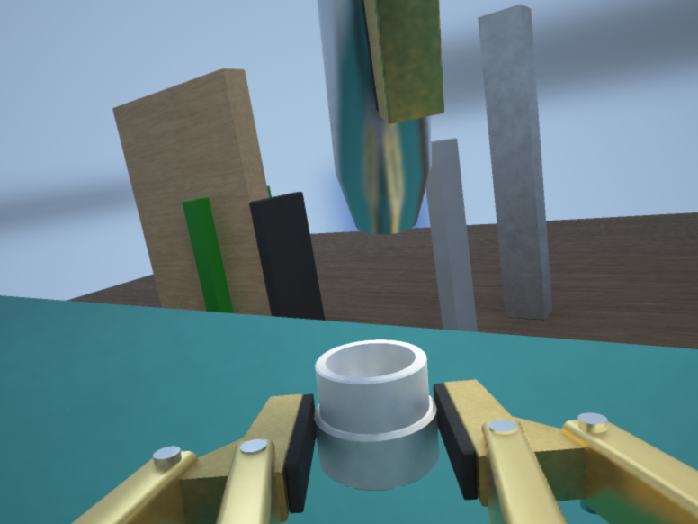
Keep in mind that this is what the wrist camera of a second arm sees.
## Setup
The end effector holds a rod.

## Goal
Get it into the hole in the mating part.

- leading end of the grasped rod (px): [386, 221]
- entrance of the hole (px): [370, 358]
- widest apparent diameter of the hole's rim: 91 px
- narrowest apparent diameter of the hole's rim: 34 px
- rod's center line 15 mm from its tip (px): [381, 151]
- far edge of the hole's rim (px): [370, 343]
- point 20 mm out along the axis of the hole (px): [362, 270]
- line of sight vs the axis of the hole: 68°
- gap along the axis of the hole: 29.9 mm
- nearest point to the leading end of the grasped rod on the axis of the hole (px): [358, 224]
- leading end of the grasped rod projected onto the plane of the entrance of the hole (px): [396, 355]
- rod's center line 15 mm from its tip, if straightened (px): [380, 148]
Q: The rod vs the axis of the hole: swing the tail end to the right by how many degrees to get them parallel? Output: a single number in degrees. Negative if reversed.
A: 0
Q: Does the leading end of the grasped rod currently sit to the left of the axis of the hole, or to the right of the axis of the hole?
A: right
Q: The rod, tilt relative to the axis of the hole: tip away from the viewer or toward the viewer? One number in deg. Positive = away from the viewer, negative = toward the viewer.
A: +16
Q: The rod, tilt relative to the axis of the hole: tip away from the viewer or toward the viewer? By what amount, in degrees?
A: 16° away
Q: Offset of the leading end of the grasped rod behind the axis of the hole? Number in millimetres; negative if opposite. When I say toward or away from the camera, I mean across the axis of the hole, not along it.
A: +1.0
